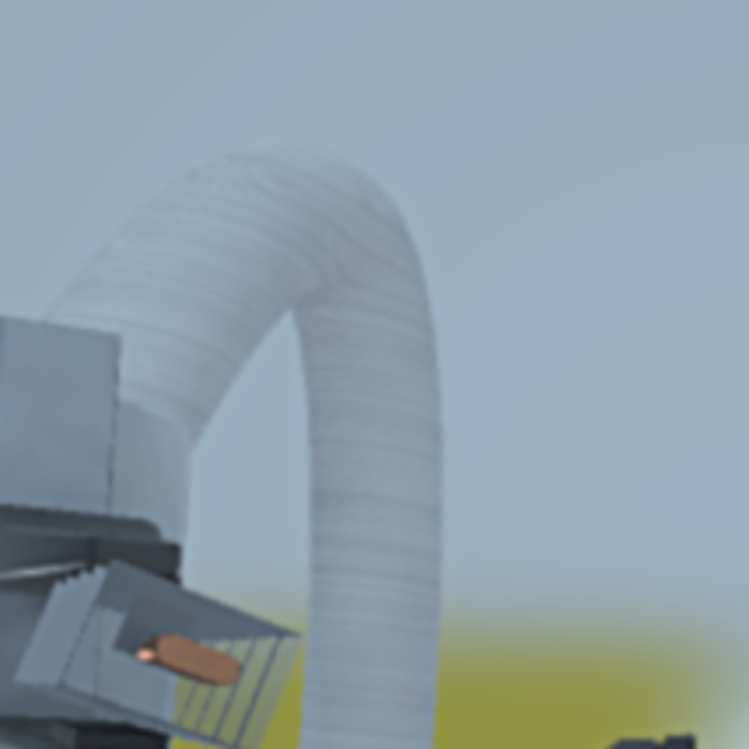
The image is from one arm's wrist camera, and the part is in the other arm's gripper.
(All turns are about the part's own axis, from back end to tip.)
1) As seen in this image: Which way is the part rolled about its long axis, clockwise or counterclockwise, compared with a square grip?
Clockwise

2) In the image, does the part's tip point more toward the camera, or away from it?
Toward
